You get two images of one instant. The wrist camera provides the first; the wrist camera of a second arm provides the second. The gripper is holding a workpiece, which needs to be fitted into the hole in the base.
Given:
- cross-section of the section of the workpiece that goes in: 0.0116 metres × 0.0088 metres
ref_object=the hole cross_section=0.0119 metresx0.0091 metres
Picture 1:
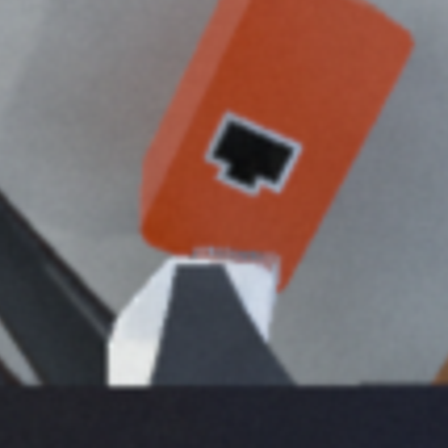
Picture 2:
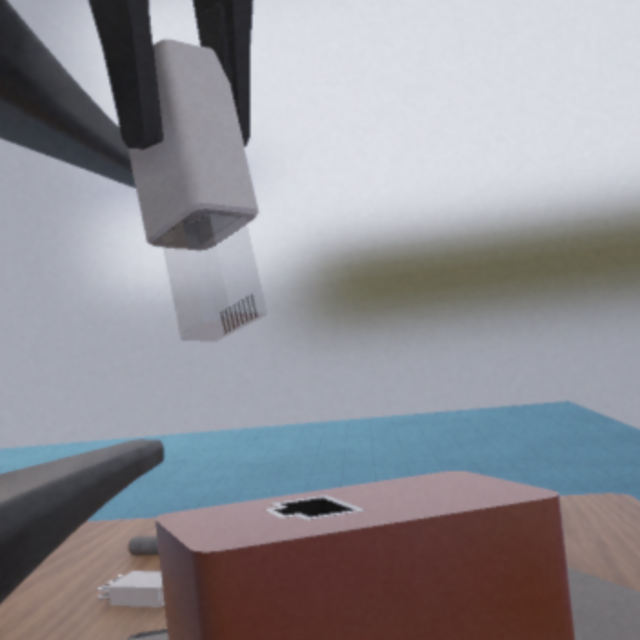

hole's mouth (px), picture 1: [253, 152]
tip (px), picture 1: [237, 272]
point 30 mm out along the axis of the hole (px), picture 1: [274, 216]
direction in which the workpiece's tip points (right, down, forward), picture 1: [0.26, -0.34, 0.90]
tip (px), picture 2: [223, 328]
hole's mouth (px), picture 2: [316, 507]
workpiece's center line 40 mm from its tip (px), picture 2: [171, 81]
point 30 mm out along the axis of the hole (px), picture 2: [293, 297]
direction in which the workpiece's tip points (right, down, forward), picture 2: [0.18, 0.95, -0.27]
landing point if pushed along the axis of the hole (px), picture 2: [244, 518]
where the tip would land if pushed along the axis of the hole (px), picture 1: [224, 208]
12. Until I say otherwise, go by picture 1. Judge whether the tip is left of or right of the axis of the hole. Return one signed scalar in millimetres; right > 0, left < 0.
-6.9
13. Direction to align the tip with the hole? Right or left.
right
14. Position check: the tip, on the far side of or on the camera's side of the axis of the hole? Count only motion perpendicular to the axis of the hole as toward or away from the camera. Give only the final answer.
far side
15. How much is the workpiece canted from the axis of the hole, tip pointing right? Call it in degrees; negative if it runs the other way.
13
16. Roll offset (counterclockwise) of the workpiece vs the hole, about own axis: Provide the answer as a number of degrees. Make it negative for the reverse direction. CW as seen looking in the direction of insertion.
24
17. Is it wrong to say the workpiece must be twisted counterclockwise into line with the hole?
Yes
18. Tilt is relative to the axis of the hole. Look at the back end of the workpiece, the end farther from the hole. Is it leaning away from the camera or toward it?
Toward it
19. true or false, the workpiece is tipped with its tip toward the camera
false
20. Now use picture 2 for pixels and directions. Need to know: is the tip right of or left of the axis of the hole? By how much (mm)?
left, 10.1 mm
